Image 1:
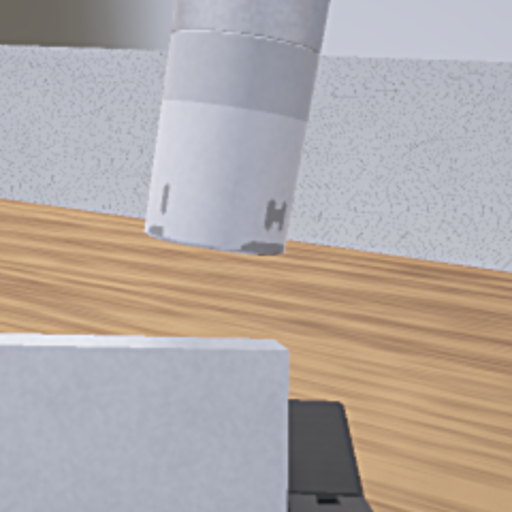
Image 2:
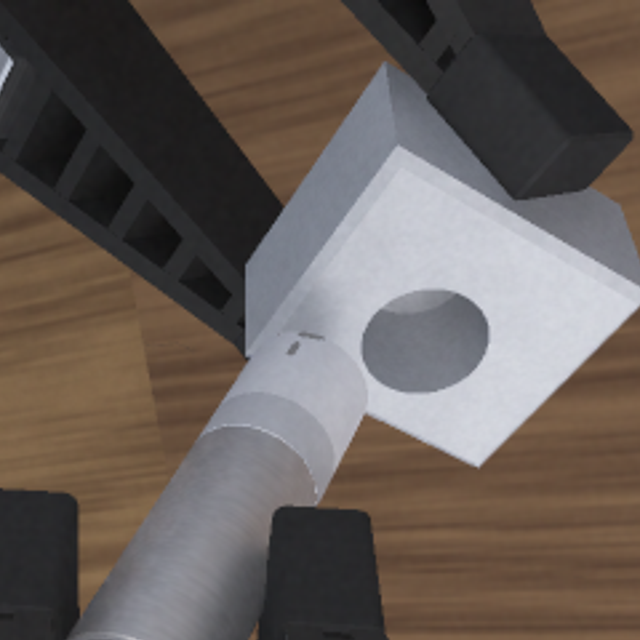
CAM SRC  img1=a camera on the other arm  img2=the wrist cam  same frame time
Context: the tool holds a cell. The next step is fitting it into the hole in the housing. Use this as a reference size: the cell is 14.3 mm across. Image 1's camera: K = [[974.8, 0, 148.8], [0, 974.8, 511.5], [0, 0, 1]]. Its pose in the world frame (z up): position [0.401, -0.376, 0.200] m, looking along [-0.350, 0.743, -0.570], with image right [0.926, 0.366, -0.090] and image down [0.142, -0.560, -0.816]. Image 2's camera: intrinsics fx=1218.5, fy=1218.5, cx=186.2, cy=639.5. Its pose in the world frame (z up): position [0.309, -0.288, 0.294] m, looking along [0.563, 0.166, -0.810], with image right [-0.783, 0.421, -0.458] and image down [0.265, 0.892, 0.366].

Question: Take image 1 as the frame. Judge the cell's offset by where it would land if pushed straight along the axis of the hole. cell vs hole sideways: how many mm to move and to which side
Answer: 7.0 mm, left

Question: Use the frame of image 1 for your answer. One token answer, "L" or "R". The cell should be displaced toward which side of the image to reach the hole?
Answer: L

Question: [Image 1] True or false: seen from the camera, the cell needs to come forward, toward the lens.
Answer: False

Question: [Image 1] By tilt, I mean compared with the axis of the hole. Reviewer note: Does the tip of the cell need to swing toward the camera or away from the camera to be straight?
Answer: The tip needs to swing 19° toward the camera.

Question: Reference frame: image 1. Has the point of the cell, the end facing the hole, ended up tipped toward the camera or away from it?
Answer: Away from it

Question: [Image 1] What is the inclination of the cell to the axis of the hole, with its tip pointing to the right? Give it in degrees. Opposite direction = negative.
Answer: -8

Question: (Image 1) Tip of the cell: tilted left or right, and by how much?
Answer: Left by 8°

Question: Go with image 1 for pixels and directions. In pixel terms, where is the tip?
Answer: [213, 245]

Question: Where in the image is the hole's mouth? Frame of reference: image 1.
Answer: [146, 361]

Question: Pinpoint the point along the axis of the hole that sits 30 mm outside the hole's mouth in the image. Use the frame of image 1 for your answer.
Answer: [149, 99]

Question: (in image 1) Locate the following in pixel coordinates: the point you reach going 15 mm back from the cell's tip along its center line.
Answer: [238, 86]

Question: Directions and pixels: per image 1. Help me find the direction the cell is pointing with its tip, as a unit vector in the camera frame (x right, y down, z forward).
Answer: [-0.14, 0.93, 0.33]

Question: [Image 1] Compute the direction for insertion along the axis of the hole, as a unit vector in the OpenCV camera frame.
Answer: [-0.01, 1.00, 0.00]

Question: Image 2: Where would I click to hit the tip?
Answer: [307, 386]

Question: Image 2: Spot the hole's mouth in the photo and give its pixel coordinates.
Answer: [424, 343]

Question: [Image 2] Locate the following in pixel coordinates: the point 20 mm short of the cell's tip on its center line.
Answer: [246, 491]

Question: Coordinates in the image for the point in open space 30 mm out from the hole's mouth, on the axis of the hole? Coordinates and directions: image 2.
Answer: [451, 521]

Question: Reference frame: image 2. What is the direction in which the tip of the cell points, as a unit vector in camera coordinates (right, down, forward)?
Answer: [0.38, -0.67, 0.64]

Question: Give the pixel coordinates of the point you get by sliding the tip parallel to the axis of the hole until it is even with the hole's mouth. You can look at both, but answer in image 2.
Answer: [305, 333]

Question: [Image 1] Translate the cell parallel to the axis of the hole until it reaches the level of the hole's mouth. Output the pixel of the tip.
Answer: [212, 342]
